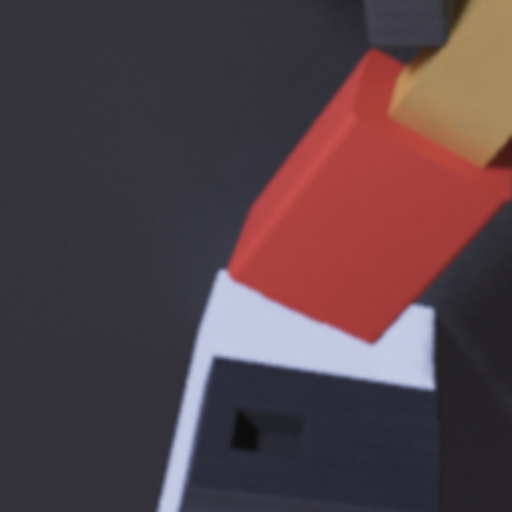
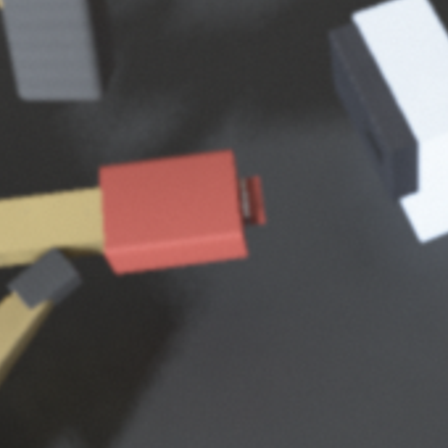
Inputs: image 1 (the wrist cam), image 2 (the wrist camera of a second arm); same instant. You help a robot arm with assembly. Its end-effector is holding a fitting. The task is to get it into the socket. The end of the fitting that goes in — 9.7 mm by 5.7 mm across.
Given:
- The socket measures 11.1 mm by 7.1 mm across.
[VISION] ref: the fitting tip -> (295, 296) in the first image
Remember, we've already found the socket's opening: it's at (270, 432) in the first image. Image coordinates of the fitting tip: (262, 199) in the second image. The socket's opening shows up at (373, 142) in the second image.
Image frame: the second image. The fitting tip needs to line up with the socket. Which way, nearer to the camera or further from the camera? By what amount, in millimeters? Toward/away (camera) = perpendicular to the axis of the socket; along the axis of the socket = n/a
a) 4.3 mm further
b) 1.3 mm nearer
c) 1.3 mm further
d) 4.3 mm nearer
c
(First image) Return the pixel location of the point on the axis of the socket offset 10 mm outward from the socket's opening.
(286, 393)
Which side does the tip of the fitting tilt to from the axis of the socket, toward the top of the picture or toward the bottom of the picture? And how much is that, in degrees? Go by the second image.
12.4° down
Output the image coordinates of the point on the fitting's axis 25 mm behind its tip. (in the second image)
(158, 213)
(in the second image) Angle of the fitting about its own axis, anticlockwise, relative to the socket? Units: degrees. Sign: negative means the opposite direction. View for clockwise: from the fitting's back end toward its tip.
-7.0
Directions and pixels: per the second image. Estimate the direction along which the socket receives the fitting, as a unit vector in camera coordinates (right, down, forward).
[0.92, -0.33, 0.21]
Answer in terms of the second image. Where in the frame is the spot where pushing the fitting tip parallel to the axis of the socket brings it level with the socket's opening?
(379, 156)
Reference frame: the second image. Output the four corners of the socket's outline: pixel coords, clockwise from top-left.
(363, 116), (381, 152), (382, 167), (364, 132)
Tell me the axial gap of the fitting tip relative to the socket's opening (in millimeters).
30.1
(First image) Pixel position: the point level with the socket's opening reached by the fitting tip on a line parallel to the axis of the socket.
(245, 424)
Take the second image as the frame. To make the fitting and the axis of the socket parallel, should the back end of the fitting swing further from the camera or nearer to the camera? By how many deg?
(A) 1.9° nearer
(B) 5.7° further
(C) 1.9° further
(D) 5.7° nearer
D
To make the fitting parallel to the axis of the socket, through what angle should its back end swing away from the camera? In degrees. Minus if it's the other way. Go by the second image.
-5.7
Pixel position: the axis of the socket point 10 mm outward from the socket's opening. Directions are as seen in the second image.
(334, 156)
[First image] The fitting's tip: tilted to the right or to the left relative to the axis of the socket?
Left
